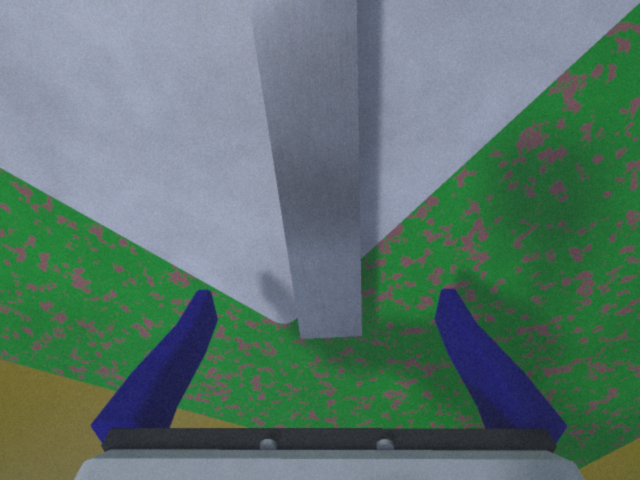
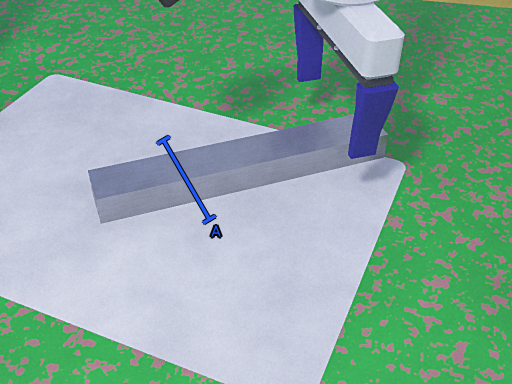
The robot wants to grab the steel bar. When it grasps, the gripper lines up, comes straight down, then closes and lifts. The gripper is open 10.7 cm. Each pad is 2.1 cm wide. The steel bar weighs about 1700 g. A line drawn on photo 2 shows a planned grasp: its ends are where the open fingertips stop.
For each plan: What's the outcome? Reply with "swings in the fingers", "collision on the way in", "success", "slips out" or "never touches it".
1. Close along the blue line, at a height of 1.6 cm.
swings in the fingers
